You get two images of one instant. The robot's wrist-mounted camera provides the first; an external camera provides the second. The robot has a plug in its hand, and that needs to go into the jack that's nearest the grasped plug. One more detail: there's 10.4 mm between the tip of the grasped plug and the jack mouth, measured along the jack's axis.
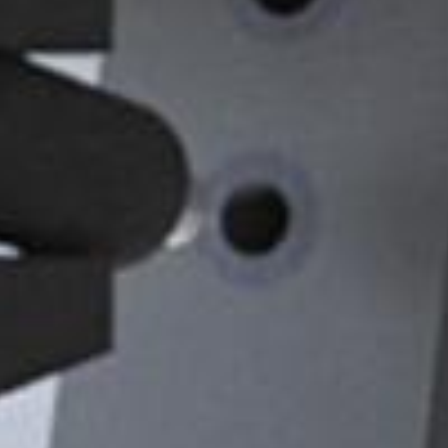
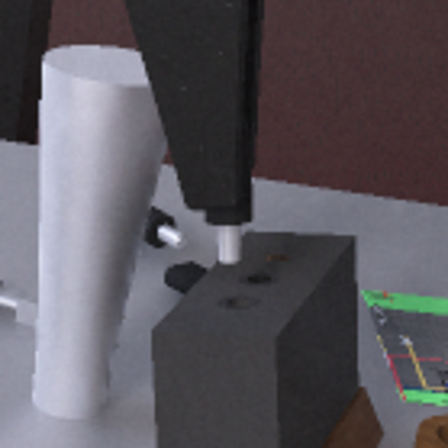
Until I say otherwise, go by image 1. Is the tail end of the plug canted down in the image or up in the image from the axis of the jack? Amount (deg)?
0.0 deg

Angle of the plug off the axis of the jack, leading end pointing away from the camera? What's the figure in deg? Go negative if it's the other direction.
0.0

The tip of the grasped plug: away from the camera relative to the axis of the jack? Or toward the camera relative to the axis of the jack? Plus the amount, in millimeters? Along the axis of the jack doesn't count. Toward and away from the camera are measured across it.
away, 1.4 mm

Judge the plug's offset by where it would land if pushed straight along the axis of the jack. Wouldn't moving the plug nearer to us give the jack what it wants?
Yes

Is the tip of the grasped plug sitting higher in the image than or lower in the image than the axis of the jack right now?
lower
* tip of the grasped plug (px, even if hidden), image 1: [178, 207]
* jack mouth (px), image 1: [255, 219]
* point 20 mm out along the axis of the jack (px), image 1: [141, 180]
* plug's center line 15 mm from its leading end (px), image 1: [84, 176]
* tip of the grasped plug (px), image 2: [230, 262]
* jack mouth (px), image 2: [239, 302]
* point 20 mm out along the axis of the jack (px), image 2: [236, 224]
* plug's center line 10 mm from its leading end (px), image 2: [228, 223]
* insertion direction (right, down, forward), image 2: [0.07, 0.95, 0.31]
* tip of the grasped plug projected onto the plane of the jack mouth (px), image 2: [231, 302]
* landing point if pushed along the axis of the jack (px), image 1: [235, 226]
